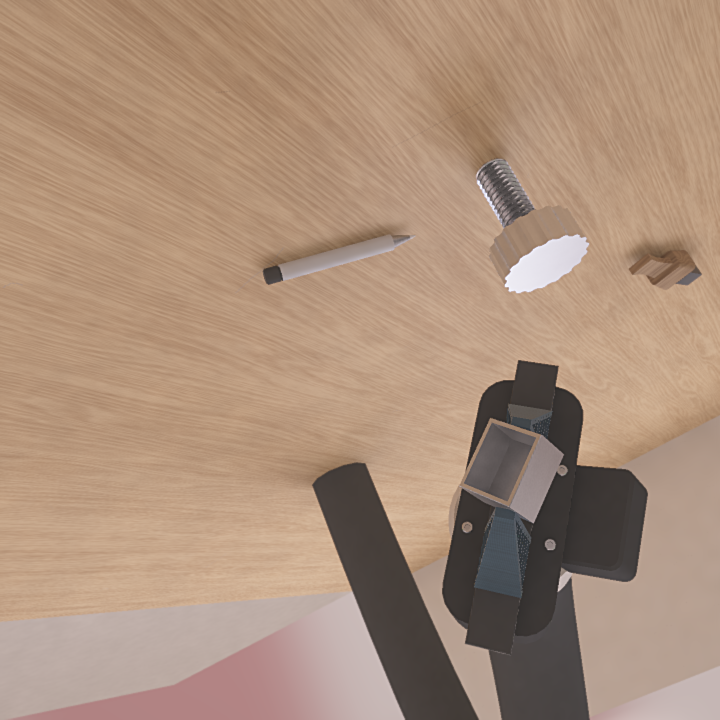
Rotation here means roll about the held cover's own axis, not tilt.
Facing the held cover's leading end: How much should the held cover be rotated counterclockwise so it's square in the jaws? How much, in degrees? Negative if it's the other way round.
16
